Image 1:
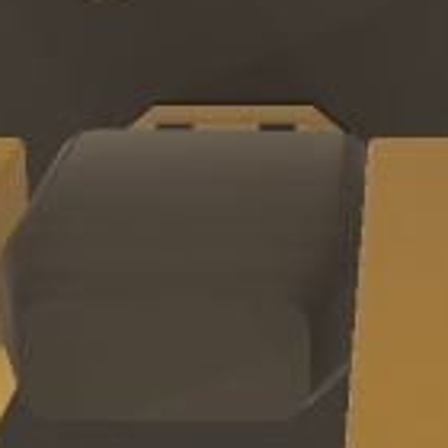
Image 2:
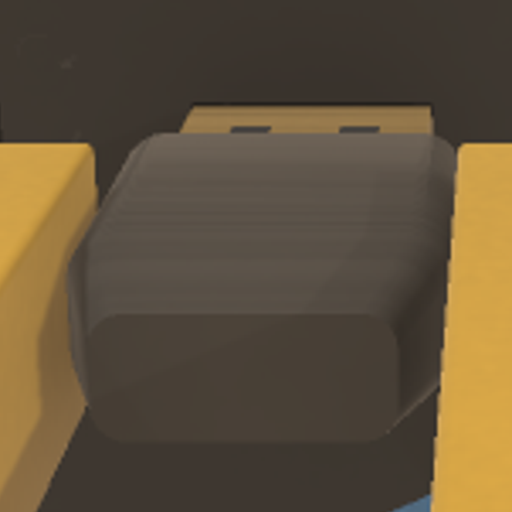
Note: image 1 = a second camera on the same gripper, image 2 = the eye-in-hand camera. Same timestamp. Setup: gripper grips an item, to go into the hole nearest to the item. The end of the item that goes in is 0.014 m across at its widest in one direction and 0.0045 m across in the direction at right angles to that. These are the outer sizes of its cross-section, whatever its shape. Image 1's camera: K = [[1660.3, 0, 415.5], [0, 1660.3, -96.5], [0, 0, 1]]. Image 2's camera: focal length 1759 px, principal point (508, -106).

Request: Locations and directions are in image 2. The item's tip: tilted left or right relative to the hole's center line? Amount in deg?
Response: 0°

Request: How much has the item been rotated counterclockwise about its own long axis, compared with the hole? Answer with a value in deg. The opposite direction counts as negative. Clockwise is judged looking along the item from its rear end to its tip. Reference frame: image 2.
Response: 0
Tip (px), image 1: (234, 138)
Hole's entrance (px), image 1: (235, 136)
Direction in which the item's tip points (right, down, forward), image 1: [0.00, -0.21, 0.98]
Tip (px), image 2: (313, 141)
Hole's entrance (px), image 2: (312, 141)
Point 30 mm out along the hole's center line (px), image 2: (236, 388)
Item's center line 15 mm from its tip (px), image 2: (282, 245)
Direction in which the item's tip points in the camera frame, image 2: [0.00, -0.21, 0.98]
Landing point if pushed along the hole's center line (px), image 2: (313, 140)
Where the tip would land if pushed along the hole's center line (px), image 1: (234, 137)
